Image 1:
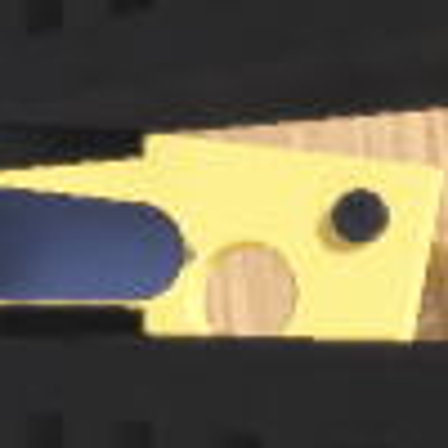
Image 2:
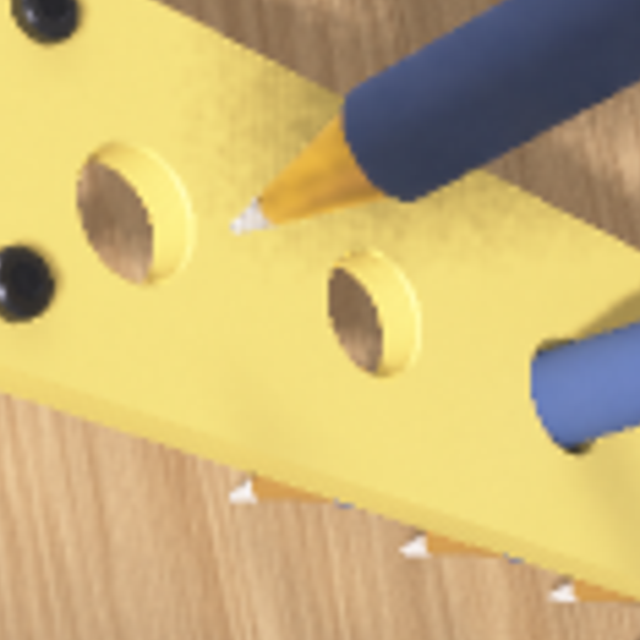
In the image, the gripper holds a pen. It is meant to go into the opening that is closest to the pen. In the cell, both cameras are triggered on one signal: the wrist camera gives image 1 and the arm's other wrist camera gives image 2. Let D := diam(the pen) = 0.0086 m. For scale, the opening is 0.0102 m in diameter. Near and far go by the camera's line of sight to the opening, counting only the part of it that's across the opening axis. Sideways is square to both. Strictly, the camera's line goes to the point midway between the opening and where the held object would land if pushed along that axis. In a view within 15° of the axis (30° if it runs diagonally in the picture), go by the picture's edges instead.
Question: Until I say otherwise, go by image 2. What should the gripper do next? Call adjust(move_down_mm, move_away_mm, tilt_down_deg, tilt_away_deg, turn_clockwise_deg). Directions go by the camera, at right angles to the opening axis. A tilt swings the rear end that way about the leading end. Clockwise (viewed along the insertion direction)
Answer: adjust(-3.5, -0.6, 6, -3, 0)
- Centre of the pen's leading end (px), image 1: [194, 254]
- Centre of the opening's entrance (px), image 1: [240, 294]
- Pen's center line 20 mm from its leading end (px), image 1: [114, 250]
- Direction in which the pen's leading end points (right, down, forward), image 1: [0.53, 0.01, 0.85]
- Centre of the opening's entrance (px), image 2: [137, 212]
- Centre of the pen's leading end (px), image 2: [234, 228]
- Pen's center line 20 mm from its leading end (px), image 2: [447, 110]
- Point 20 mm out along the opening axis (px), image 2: [344, 128]
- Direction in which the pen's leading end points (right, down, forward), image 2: [-0.79, 0.40, 0.47]
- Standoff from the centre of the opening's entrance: 7.3 mm
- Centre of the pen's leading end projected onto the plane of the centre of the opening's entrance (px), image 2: [162, 256]
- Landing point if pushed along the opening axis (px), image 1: [220, 264]
